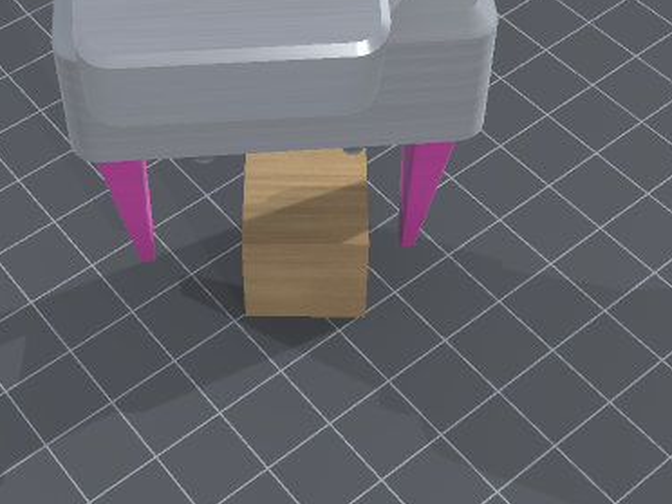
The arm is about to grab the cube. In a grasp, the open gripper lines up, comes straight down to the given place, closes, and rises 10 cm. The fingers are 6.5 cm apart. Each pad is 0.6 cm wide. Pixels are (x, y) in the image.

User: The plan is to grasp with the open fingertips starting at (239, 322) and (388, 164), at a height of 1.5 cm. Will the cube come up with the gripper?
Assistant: Yes
